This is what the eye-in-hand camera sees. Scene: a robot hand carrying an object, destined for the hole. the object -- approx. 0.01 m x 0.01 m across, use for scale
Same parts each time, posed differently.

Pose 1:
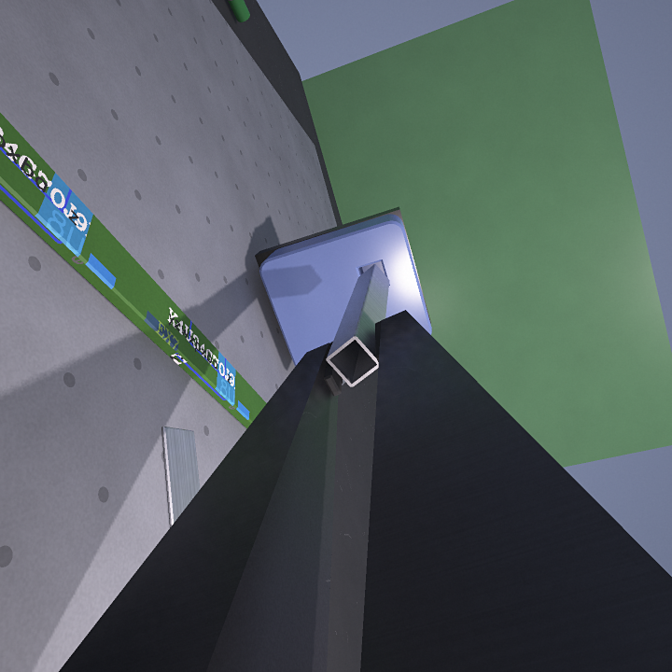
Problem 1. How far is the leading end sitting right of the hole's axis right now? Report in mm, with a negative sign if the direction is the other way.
0.7
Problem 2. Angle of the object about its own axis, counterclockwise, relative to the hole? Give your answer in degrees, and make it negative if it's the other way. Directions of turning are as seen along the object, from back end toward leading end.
24
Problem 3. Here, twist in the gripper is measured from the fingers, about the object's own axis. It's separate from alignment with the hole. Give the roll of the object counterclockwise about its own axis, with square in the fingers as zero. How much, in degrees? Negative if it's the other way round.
16
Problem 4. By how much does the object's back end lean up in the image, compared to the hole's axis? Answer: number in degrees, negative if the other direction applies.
2
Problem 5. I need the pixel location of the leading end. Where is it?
[373, 279]
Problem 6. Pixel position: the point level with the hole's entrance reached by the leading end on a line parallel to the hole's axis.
[374, 270]
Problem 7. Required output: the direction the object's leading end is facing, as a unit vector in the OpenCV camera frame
[0.13, -0.32, 0.94]

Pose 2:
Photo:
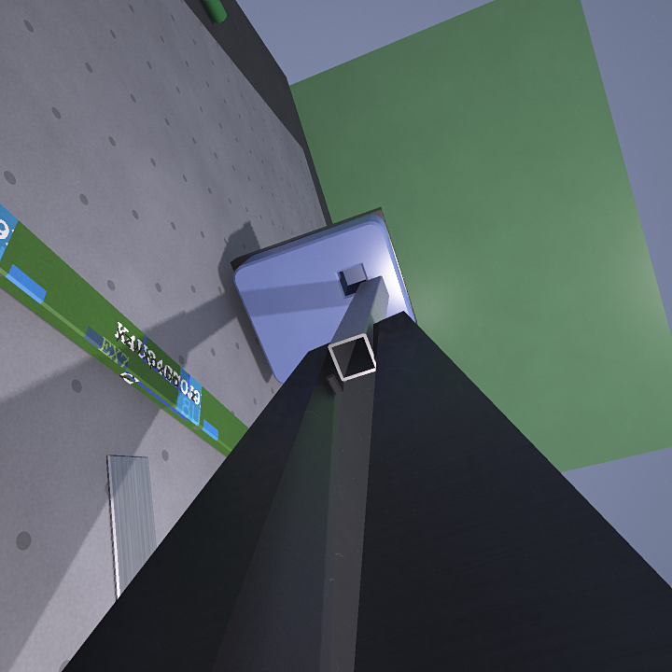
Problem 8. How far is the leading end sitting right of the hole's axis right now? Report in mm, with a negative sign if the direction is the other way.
9.5
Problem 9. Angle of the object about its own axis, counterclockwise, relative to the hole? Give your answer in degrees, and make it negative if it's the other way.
2
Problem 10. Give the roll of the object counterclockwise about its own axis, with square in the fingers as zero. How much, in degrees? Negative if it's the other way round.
-4
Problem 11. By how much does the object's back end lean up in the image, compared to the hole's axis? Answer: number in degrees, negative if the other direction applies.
5
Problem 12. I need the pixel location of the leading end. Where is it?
[374, 290]
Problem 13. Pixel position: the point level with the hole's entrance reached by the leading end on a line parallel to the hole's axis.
[374, 288]
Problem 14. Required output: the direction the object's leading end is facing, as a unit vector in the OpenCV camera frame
[0.13, -0.26, 0.96]

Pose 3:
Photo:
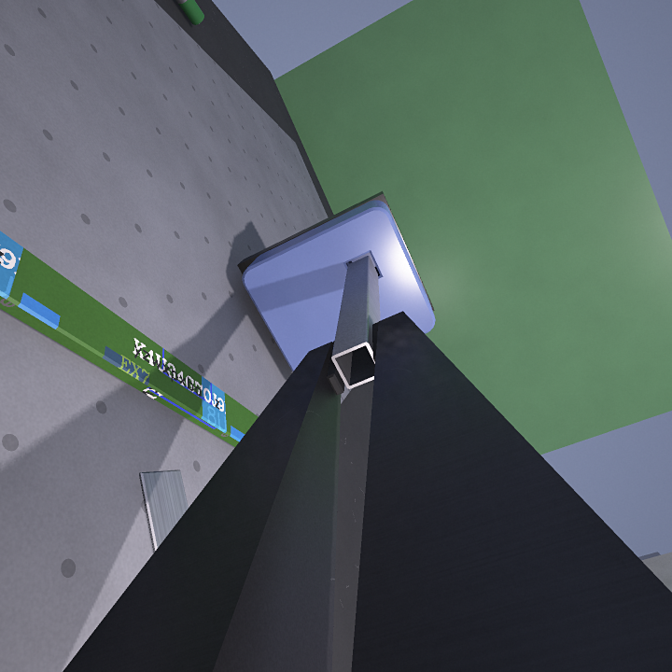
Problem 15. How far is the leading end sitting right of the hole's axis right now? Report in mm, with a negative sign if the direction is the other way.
0.0
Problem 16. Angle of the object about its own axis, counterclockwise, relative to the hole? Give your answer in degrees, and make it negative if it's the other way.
0
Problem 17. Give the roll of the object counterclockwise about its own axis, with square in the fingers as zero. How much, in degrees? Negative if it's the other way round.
0
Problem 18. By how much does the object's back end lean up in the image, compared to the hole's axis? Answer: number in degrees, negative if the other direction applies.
0
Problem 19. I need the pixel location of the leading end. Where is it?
[363, 270]
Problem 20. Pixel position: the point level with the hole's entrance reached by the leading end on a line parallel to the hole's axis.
[363, 269]
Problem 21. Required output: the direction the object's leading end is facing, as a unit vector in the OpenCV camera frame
[0.07, -0.37, 0.93]

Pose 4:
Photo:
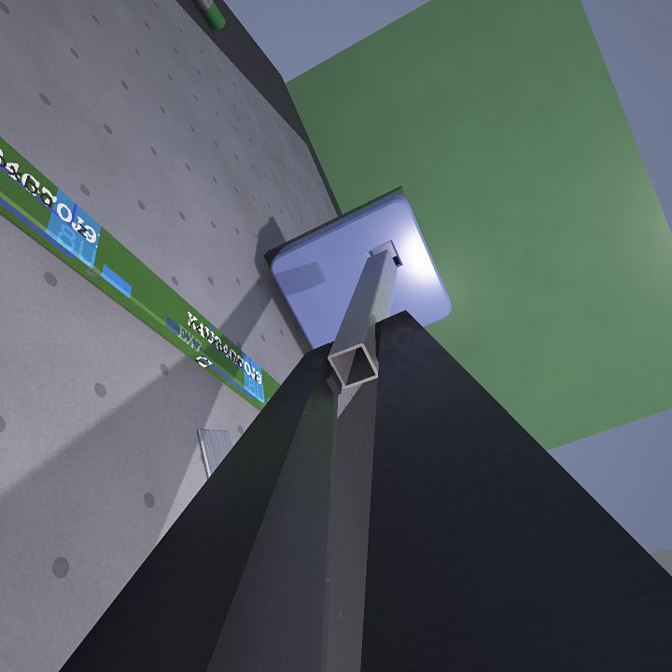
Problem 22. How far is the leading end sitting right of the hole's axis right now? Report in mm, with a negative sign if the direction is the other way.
-1.3
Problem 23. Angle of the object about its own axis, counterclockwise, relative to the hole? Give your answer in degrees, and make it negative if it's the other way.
0
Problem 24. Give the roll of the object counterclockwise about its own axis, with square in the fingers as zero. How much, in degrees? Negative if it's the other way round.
0
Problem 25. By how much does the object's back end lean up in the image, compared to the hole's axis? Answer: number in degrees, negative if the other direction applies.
-2
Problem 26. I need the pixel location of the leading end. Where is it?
[382, 264]
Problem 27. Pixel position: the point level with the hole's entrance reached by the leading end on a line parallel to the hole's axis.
[381, 255]
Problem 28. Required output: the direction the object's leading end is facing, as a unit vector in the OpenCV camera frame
[0.16, -0.40, 0.90]

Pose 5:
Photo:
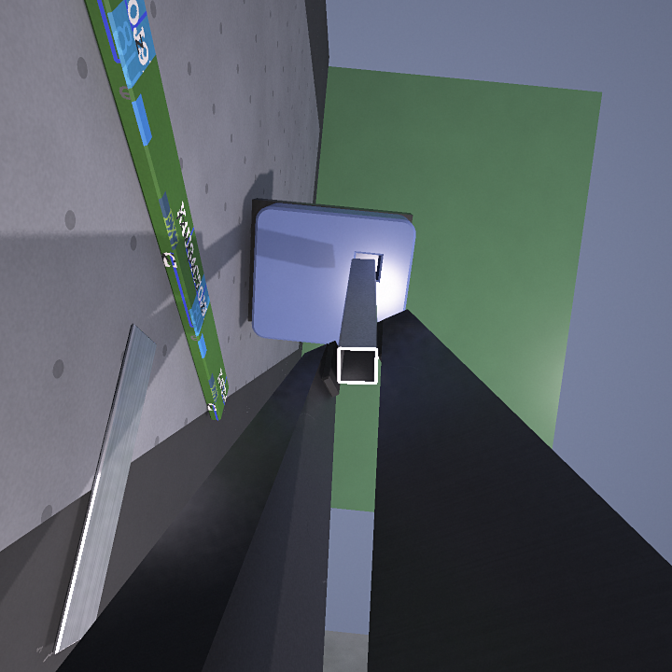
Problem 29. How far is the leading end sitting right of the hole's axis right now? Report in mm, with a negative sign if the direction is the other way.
-2.0
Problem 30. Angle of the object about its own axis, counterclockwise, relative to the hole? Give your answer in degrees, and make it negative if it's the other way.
5
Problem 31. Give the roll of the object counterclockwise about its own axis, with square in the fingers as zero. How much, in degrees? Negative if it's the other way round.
-26
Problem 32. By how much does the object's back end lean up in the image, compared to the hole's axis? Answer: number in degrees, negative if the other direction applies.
-3
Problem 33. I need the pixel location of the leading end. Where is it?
[363, 270]
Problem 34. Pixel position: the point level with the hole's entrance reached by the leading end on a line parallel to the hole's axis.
[362, 266]
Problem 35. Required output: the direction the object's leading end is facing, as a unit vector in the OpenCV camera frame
[0.07, -0.37, 0.93]

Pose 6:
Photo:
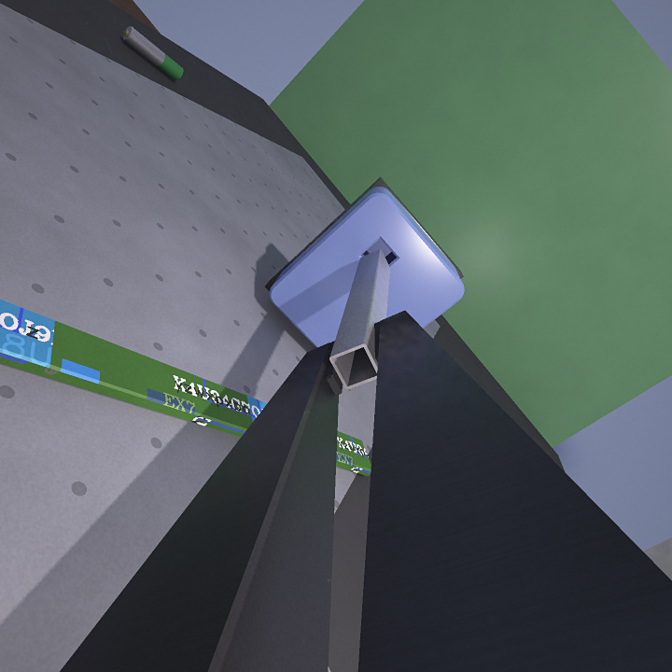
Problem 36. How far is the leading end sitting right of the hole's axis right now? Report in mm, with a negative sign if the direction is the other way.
-1.4
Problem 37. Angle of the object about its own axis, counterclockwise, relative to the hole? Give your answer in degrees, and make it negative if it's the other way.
-17
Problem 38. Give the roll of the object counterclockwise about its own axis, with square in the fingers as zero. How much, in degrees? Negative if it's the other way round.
0
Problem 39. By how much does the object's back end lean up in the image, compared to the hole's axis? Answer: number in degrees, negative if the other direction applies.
-1
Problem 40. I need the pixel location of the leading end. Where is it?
[375, 264]
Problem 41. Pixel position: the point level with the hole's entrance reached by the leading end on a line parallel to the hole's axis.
[375, 260]
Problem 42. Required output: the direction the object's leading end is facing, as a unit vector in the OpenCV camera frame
[0.12, -0.40, 0.91]

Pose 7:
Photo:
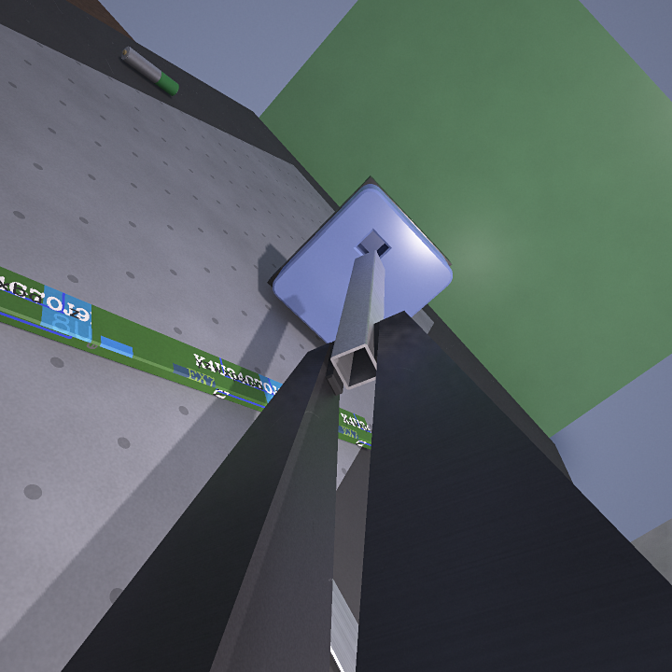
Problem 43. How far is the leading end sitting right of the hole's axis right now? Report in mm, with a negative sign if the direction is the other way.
-1.1
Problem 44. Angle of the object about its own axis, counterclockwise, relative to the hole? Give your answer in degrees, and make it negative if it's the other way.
-19
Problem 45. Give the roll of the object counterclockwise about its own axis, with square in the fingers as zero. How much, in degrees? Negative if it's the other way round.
0
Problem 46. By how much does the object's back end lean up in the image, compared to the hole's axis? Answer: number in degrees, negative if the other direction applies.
-2
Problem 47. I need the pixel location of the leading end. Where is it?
[369, 264]
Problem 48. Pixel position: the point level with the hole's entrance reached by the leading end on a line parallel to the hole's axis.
[369, 252]
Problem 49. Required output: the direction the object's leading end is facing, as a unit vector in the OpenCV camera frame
[0.10, -0.40, 0.91]
